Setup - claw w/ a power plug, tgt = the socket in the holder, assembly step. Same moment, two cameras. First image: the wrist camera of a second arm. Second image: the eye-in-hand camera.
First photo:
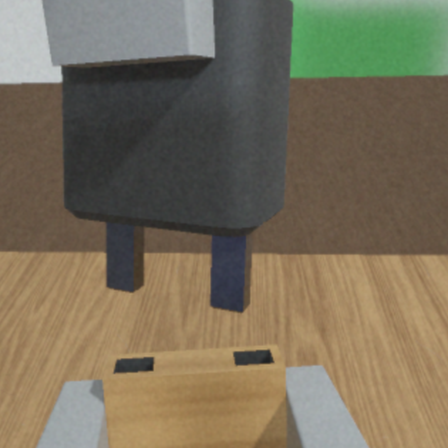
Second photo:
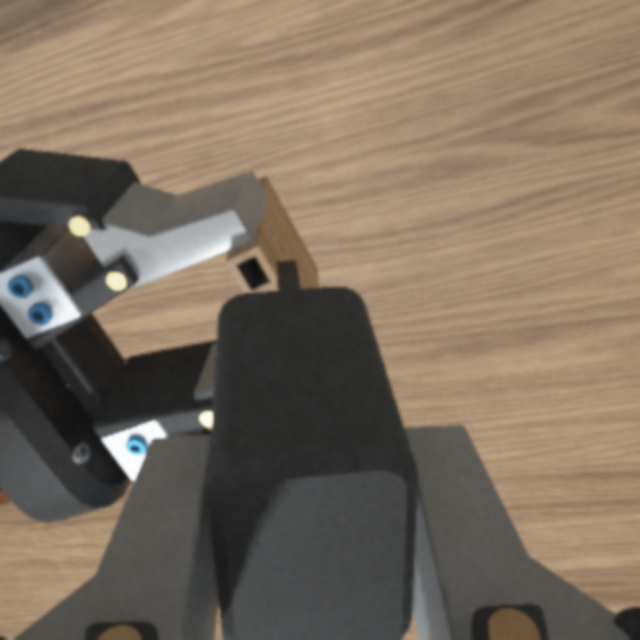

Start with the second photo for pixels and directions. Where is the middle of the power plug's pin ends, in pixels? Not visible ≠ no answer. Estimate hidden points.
[288, 320]
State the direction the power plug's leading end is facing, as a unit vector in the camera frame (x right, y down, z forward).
[-0.09, -0.36, 0.93]
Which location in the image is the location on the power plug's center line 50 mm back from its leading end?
[313, 534]
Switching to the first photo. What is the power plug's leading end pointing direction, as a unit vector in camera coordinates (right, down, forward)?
[-0.02, 0.99, 0.14]
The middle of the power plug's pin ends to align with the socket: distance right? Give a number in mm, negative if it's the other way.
+2.9
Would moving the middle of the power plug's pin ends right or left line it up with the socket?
right
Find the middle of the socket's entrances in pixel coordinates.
[194, 361]
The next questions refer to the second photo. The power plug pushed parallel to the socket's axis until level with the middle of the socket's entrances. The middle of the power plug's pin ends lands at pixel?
[288, 294]
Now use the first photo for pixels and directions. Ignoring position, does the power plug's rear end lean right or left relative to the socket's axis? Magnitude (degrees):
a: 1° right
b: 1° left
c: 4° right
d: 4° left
c
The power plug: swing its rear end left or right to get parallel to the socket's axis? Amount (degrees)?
left, 4°
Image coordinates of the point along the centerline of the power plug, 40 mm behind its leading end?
[178, 83]
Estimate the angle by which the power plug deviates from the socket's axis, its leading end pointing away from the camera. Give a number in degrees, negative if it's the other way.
-2
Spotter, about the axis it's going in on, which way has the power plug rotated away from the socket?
Clockwise
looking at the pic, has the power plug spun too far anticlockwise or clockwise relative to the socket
clockwise
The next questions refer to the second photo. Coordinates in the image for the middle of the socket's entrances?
[276, 313]
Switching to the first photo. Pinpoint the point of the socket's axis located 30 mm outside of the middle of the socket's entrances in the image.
[185, 203]
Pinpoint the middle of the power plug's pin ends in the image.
[175, 297]
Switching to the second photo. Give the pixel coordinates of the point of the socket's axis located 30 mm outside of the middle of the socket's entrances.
[273, 401]
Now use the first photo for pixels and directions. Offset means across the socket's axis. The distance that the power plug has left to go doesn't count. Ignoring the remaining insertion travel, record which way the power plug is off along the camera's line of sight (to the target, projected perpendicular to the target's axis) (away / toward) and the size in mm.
Away, 4.6 mm
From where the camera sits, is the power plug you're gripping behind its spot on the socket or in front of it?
Behind
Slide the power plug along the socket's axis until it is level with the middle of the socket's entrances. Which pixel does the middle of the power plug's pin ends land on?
[178, 349]
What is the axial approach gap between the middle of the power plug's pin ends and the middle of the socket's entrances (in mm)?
10.7 mm
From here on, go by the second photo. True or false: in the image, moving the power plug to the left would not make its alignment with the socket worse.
True
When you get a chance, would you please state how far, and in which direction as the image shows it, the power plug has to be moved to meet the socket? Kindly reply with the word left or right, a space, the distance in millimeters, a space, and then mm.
left 2.6 mm
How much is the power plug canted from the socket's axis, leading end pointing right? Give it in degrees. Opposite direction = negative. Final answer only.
-4
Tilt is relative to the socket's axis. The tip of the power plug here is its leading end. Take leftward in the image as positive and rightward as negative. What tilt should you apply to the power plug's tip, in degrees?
-4°
